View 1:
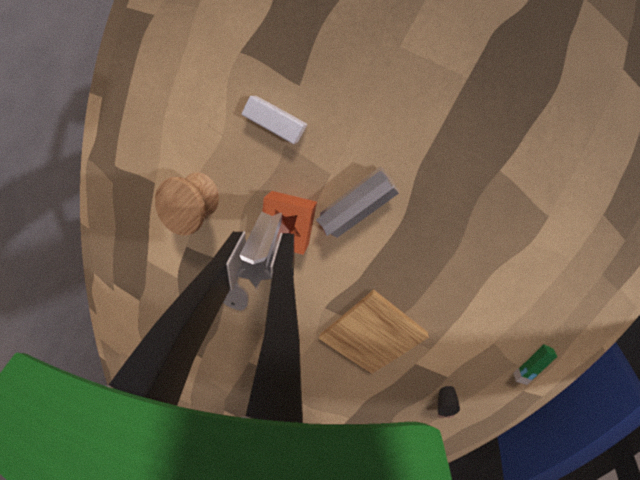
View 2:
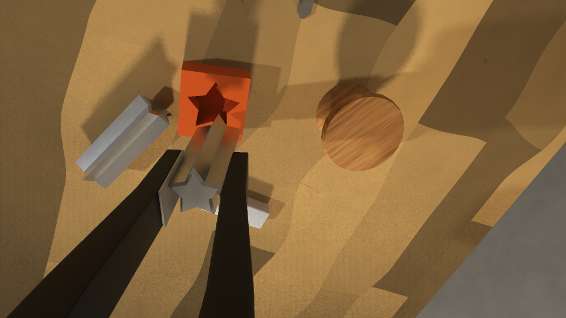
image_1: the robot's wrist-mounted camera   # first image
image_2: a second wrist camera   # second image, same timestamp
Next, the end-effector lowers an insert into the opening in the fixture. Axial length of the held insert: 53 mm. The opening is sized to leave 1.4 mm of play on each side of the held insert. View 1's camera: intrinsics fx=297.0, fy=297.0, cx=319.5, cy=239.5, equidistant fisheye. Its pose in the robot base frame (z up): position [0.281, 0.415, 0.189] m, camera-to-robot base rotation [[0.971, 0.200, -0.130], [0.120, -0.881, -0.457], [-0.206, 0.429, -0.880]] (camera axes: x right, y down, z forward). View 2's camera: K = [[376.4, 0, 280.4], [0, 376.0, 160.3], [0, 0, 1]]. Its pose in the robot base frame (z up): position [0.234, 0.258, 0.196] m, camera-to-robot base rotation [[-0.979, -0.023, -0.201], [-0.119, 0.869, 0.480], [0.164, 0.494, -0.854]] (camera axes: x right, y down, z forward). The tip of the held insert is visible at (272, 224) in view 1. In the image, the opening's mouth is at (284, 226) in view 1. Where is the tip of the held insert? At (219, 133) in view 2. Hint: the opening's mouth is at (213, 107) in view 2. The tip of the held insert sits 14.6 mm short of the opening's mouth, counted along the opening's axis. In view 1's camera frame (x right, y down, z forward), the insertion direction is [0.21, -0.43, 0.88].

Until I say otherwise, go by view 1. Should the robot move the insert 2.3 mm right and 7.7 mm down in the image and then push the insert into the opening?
No. Swing the insert's rear end 11° left and 2° up in the image, pivoting on its tip. Roll it 9° clockwise, as seen from its rear end. Then make that move, and guide it straight in.
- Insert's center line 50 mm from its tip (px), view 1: (255, 268)
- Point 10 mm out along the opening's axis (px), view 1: (279, 232)
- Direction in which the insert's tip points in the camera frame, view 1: [0.02, -0.47, 0.88]
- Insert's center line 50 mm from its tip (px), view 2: (197, 189)
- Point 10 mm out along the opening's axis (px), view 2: (213, 115)
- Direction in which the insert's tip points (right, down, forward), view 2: [0.02, -0.47, 0.88]
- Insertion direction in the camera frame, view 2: [-0.16, -0.49, 0.85]
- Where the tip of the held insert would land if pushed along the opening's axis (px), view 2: (219, 121)
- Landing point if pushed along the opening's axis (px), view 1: (280, 215)
